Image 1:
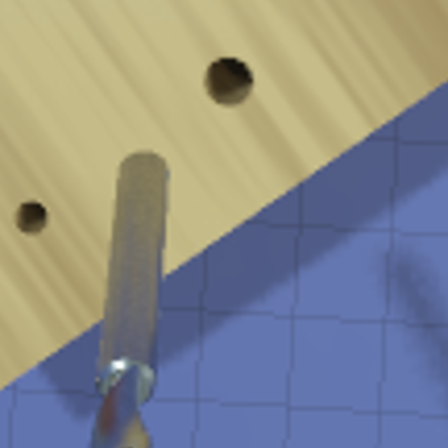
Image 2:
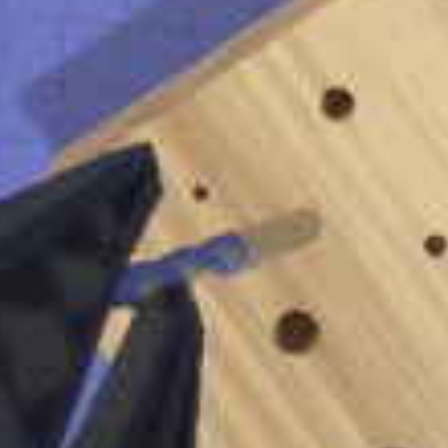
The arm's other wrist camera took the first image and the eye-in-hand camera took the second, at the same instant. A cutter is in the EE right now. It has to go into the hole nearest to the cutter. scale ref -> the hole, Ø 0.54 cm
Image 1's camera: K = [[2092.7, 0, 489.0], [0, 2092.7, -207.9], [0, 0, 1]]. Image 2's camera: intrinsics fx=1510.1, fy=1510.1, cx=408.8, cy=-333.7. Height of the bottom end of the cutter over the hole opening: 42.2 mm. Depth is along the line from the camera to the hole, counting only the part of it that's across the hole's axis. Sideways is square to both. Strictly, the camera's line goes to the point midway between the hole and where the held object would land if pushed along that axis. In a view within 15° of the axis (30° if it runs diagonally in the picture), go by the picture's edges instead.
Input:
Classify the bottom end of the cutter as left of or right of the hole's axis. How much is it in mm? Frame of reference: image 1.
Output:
Left, 3 mm

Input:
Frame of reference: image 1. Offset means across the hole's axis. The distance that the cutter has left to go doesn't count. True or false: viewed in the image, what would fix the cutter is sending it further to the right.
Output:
True

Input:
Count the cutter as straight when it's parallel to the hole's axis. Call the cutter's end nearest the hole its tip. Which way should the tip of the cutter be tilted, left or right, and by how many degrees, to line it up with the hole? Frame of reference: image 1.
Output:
Right, 6 degrees

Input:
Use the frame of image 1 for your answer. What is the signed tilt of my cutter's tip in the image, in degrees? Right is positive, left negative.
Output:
-6°

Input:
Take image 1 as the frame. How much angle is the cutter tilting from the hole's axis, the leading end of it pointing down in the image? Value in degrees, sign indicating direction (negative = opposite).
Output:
-19

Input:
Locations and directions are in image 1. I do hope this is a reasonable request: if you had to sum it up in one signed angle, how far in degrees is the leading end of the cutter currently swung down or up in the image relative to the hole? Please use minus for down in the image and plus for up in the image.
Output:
+19°

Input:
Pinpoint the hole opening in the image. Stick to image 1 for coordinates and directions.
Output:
[227, 81]

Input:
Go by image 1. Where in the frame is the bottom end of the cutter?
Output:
[143, 170]

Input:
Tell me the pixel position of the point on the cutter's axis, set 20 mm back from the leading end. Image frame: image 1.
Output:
[133, 301]

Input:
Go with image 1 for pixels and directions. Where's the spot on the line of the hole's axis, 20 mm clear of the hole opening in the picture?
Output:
[204, 118]

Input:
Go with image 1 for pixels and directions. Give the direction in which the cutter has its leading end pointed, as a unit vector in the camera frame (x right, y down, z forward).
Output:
[-0.11, -0.37, 0.92]

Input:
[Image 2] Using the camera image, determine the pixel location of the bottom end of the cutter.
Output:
[306, 226]

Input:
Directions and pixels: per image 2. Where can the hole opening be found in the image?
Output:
[337, 104]

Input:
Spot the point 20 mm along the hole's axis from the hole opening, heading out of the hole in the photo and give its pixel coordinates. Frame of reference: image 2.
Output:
[315, 156]

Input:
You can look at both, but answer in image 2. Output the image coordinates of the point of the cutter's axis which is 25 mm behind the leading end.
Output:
[245, 248]

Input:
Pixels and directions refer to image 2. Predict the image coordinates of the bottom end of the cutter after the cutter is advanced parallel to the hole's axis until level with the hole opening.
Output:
[354, 104]

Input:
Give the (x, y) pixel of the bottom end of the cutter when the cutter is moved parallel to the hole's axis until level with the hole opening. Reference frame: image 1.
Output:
[204, 83]
